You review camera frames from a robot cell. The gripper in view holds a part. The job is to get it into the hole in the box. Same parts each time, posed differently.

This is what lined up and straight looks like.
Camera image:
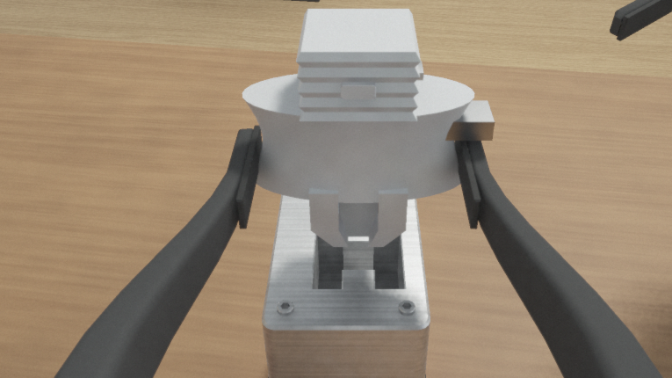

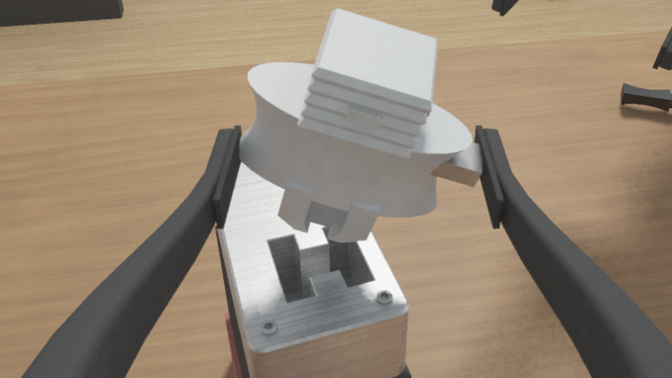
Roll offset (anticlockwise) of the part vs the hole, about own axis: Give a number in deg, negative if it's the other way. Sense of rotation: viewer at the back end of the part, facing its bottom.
-26

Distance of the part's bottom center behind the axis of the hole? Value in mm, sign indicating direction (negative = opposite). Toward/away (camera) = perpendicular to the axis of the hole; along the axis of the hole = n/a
4

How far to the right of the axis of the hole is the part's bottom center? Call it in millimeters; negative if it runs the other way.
1

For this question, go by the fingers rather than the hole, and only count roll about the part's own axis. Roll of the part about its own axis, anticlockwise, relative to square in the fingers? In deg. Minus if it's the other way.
-8

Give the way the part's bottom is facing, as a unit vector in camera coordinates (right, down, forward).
[-0.25, 0.70, 0.67]

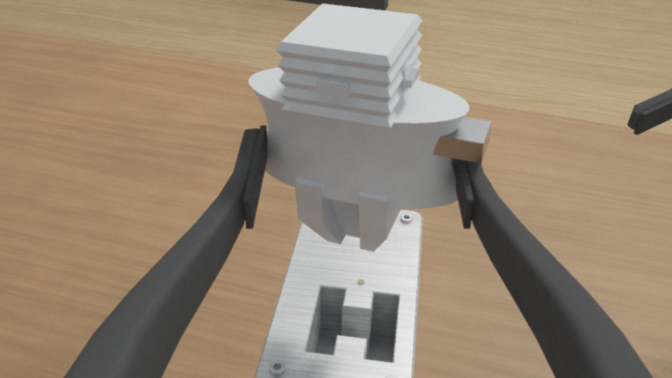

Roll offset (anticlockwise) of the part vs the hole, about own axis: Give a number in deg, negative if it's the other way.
-13

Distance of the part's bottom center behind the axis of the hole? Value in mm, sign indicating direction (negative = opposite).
3

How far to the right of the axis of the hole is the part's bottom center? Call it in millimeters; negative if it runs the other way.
0

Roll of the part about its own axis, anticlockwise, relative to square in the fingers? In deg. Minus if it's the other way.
-20

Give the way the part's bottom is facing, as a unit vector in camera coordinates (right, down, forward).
[0.03, 0.85, 0.53]

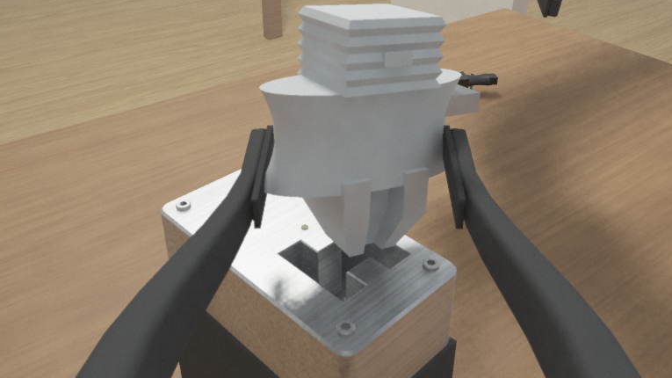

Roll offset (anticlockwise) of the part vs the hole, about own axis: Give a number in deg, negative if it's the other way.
-16

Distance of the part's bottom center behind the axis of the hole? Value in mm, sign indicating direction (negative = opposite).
0

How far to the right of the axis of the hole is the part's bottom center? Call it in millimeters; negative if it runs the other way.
4

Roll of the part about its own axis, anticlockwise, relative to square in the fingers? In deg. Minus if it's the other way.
30

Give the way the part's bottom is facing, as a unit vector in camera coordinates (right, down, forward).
[-0.04, 0.95, 0.30]

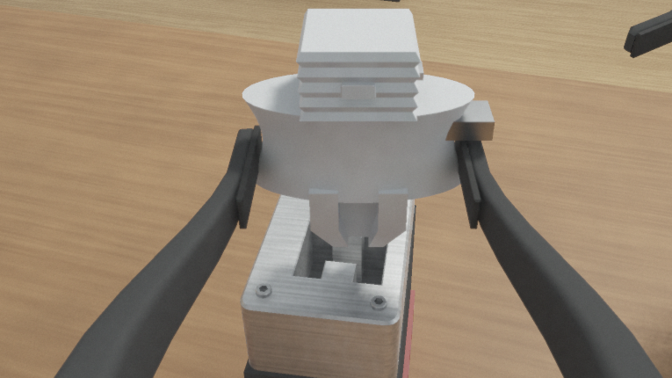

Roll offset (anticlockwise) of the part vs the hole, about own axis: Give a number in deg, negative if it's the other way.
8

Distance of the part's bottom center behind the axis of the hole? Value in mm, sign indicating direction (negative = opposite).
-5

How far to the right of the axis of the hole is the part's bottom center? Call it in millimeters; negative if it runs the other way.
4

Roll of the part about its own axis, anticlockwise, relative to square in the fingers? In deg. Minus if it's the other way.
0

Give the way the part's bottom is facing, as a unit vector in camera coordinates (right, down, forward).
[0.00, 0.84, 0.54]

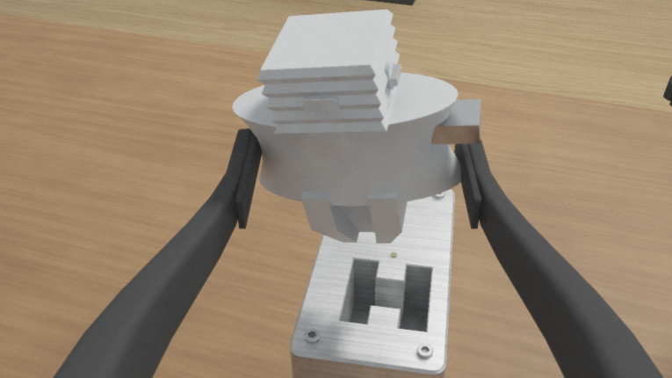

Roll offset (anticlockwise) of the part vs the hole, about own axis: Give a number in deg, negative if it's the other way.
-2

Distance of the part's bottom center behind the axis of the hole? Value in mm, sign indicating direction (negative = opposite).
0

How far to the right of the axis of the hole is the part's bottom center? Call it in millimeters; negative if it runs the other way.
-5

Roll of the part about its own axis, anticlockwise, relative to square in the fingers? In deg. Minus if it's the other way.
-11

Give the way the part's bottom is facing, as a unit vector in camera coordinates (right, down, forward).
[0.17, 0.78, 0.60]

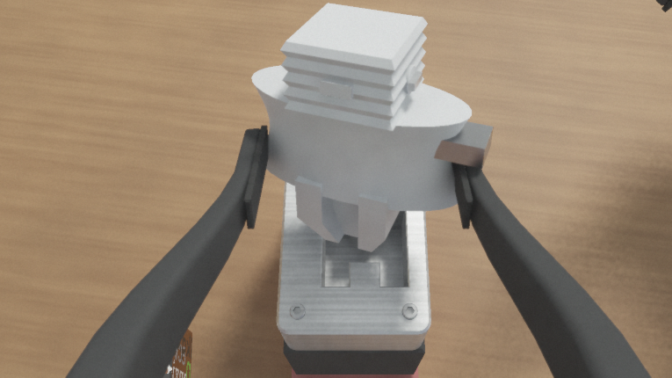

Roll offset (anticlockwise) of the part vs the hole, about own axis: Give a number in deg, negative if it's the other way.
-21

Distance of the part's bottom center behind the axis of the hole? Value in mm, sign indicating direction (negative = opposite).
0

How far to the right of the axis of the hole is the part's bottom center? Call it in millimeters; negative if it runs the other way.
-2

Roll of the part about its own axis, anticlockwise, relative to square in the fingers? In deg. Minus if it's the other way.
-21

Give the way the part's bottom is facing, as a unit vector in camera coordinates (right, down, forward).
[0.00, 0.84, 0.54]

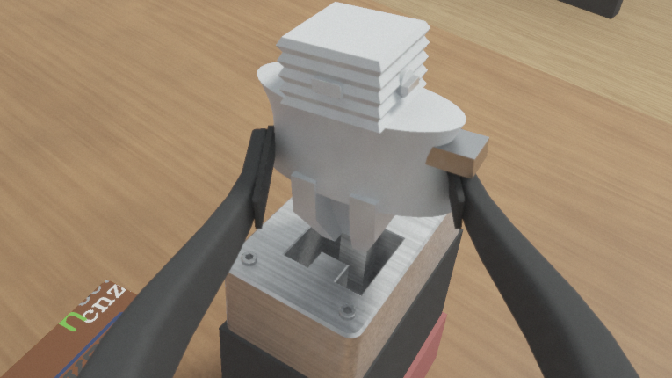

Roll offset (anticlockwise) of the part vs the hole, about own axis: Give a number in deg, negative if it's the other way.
1

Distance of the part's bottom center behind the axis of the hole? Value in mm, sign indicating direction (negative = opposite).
-1

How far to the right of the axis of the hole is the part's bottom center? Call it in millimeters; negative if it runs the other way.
2

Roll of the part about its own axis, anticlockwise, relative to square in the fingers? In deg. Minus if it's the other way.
-29

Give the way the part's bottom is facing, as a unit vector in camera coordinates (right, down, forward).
[0.00, 0.84, 0.54]
